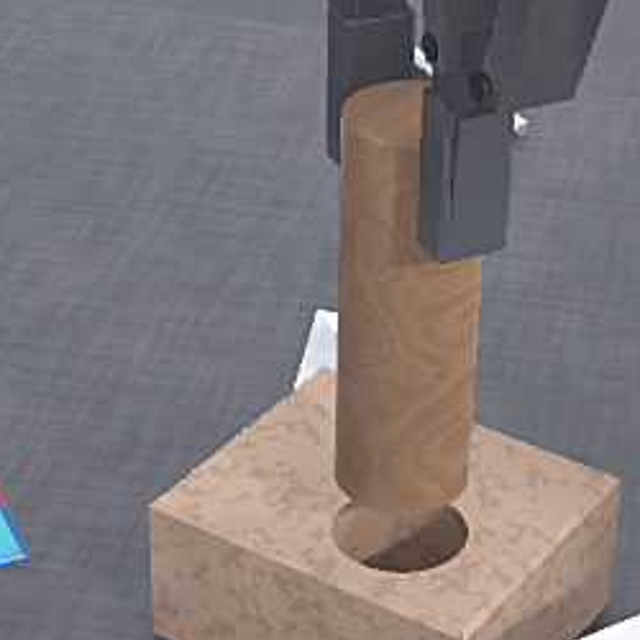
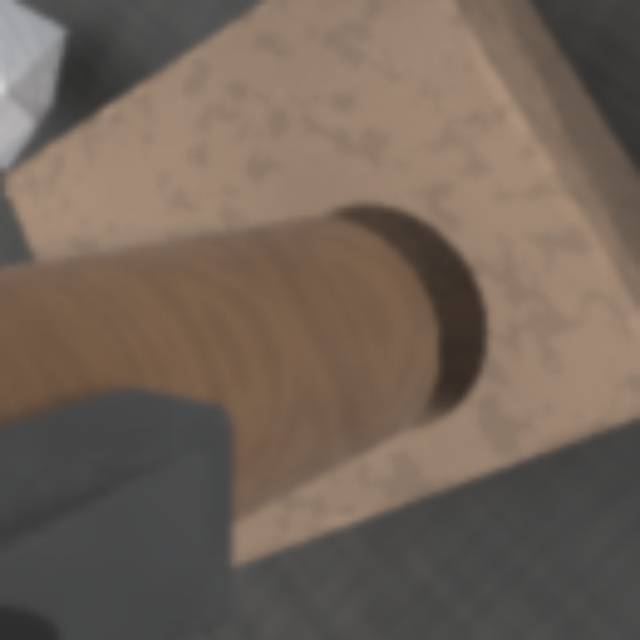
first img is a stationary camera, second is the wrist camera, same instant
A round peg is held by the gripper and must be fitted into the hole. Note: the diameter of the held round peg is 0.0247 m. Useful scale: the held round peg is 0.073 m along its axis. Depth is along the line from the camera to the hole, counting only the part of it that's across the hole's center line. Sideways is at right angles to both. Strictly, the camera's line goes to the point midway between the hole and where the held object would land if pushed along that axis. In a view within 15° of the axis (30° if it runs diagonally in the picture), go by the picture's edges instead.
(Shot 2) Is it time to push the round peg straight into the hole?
Yes. It's lined up and straight, so guide it straight in.
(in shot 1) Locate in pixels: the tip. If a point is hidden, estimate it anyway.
(401, 473)
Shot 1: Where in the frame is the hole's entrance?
(399, 530)
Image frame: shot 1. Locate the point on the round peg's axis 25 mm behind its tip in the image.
(406, 359)
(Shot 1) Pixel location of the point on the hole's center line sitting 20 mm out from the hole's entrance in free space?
(403, 442)
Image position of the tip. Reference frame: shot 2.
(325, 332)
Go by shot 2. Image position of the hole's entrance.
(375, 315)
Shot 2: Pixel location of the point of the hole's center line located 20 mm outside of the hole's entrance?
(296, 342)
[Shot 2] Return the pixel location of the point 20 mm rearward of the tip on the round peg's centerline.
(233, 362)
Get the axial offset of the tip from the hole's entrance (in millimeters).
12.9
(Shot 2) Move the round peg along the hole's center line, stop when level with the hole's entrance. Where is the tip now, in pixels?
(374, 315)
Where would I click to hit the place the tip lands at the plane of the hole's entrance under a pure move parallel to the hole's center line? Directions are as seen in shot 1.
(399, 529)
